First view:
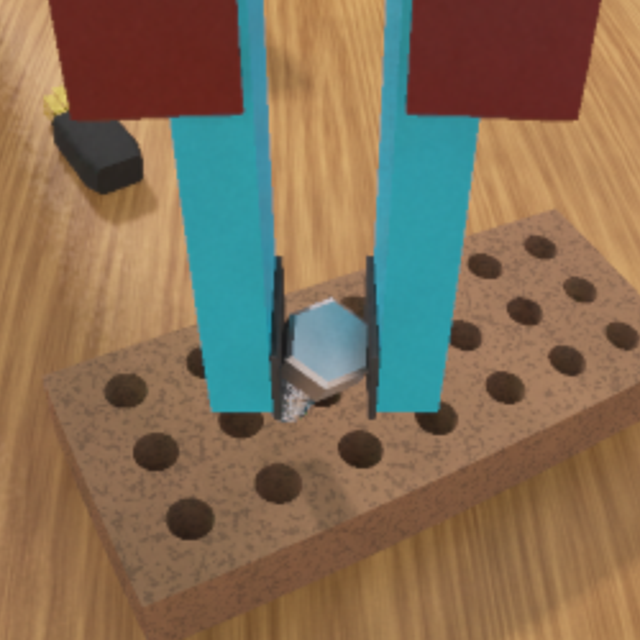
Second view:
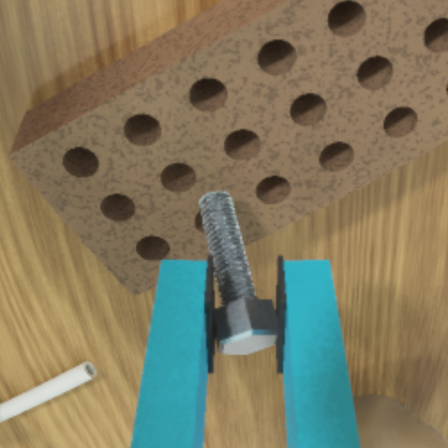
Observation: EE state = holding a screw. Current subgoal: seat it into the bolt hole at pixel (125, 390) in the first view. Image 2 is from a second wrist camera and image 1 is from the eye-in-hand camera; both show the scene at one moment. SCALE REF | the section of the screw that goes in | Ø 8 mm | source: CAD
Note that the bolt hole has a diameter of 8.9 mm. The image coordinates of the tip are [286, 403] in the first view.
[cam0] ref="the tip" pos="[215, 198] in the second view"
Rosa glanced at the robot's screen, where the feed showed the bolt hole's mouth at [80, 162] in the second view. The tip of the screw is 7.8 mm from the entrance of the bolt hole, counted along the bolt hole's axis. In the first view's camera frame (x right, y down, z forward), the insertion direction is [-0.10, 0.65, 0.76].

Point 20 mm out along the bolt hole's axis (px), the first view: [117, 322]
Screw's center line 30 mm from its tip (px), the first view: [320, 354]
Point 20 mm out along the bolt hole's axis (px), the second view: [70, 213]
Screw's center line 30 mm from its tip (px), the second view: [242, 315]
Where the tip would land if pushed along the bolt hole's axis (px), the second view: [213, 180]
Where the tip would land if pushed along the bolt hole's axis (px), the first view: [284, 427]
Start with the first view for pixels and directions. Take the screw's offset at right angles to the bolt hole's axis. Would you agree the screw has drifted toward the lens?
Yes
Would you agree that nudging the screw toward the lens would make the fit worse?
Yes
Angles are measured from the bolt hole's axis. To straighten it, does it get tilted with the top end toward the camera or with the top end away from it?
Top away
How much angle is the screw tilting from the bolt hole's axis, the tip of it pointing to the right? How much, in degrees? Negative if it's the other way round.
-5
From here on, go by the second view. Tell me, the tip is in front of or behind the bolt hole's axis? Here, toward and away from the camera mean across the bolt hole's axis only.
Behind
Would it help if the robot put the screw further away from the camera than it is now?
No
